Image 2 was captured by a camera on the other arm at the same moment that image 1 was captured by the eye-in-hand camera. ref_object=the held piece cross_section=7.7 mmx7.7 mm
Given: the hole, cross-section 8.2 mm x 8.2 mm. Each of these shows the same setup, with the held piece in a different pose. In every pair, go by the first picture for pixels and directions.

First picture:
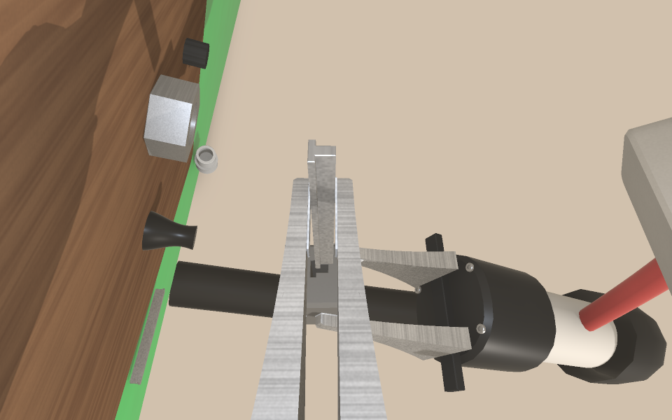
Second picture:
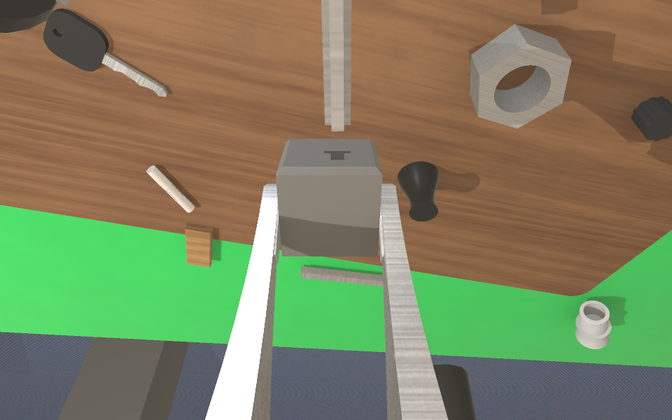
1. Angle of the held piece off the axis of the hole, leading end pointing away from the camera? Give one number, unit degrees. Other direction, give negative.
0.9
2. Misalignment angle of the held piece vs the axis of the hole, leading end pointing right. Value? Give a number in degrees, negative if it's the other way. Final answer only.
-1.3
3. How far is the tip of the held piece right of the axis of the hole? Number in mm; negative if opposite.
2.7

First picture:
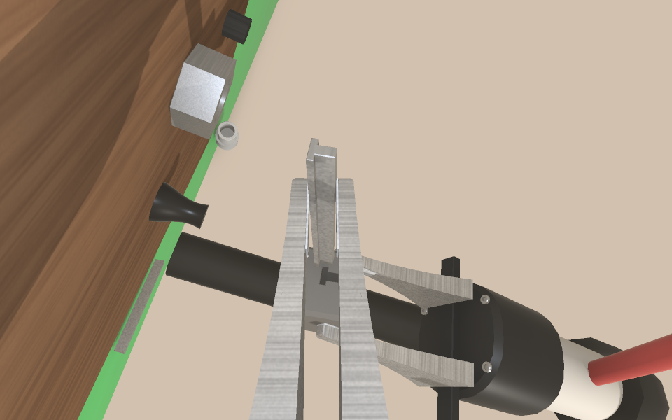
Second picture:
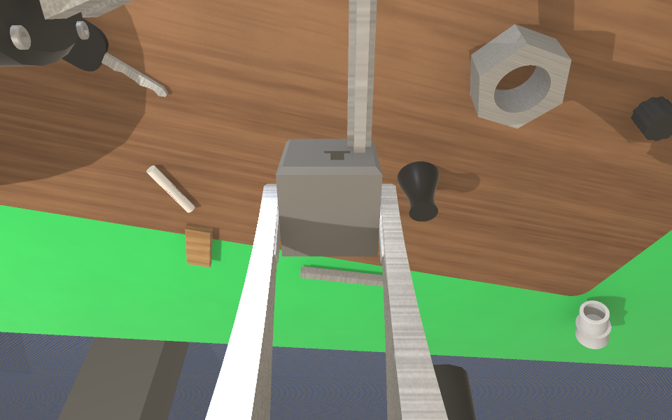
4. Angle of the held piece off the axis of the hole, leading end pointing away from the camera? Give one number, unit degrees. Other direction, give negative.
-0.2
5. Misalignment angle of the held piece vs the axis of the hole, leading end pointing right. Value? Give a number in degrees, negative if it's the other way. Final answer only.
2.6
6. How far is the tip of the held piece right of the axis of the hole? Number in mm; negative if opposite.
-3.3
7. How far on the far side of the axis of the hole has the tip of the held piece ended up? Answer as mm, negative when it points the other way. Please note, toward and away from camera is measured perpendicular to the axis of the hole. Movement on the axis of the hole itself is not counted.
7.1

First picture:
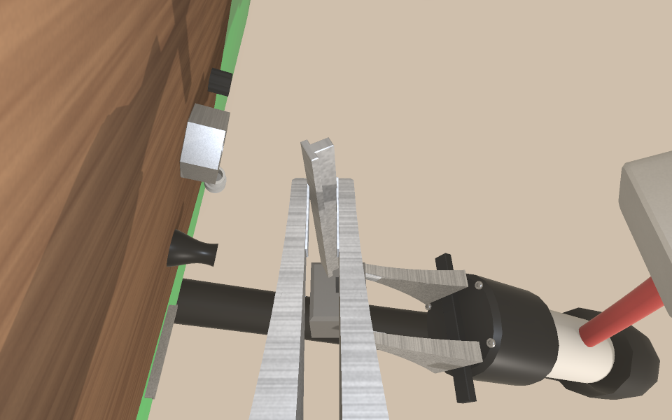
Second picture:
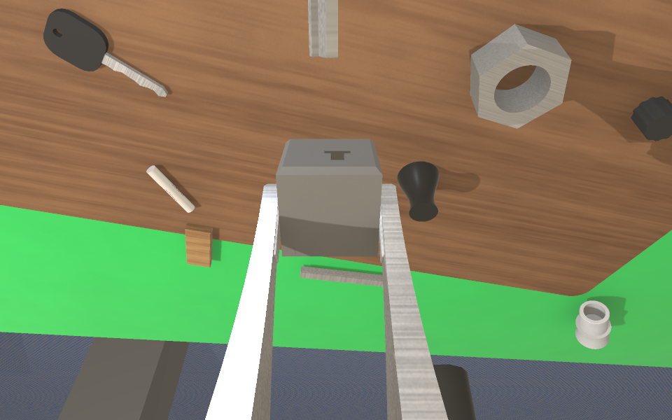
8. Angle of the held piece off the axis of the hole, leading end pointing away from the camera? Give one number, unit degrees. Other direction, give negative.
0.3
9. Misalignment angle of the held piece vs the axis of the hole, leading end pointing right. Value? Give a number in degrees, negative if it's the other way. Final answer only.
3.3
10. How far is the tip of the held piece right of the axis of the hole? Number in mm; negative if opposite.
-5.7
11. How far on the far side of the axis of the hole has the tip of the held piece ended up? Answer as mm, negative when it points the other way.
-3.6

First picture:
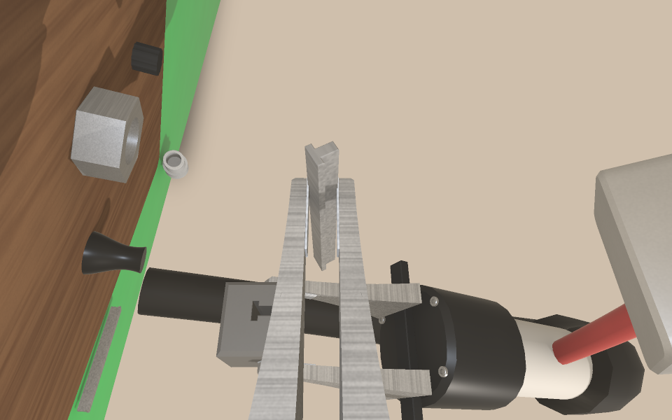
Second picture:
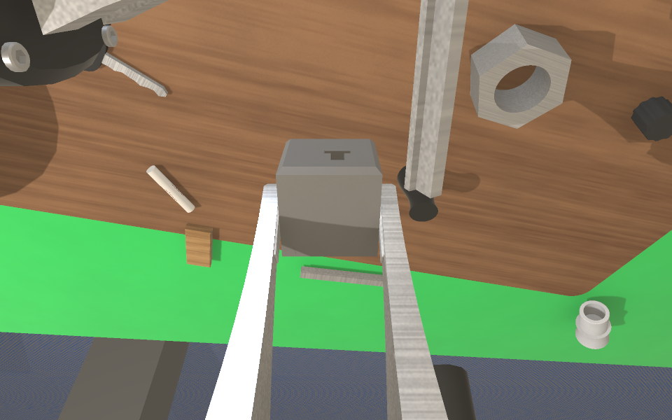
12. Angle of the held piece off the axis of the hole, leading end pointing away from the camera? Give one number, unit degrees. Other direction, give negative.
0.0
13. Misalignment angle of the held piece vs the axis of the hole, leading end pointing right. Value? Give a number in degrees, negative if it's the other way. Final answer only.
0.0
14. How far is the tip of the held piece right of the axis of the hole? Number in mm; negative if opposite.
31.2
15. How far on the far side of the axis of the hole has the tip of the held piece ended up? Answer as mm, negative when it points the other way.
14.9

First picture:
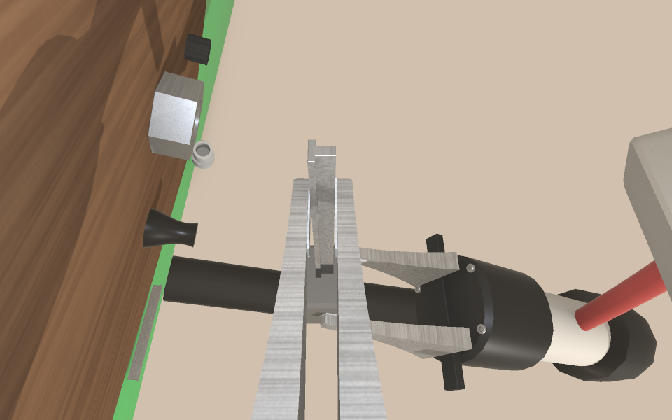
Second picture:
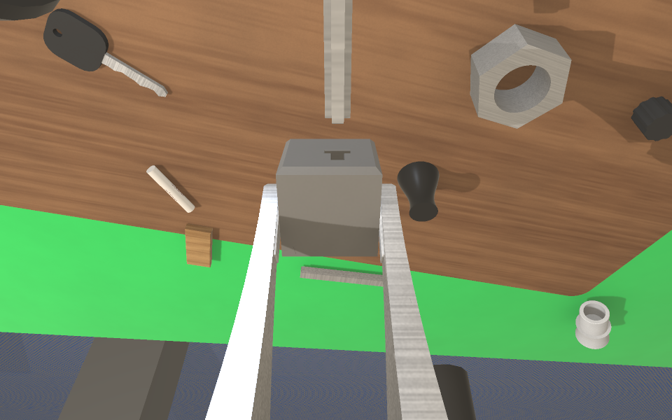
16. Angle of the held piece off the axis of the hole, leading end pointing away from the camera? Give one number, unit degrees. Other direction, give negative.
0.0
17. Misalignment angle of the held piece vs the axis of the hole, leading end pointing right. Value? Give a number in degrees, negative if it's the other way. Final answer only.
0.0
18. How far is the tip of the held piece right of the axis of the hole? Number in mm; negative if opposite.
0.0
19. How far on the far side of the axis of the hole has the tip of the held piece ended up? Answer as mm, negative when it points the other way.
0.0

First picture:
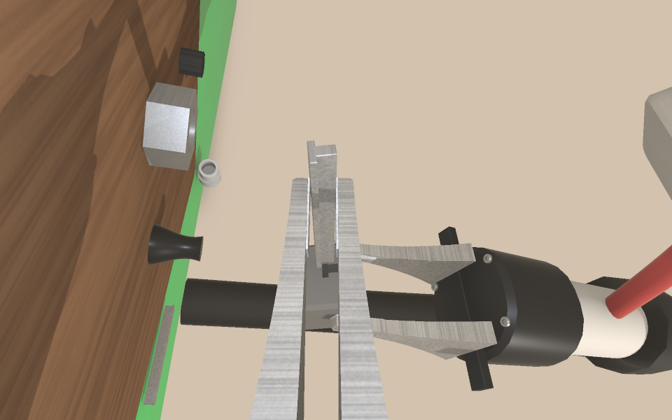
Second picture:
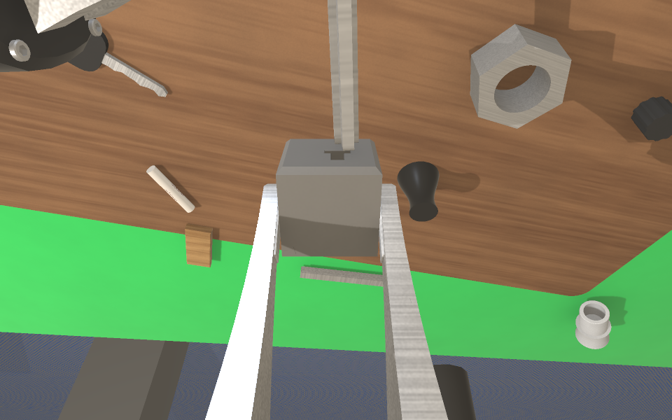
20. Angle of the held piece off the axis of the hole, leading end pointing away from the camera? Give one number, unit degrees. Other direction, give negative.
2.9
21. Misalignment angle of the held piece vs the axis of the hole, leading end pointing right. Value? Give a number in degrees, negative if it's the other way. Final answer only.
-3.6
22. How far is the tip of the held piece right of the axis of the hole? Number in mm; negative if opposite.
-2.3
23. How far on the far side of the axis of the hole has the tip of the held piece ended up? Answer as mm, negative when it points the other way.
3.4
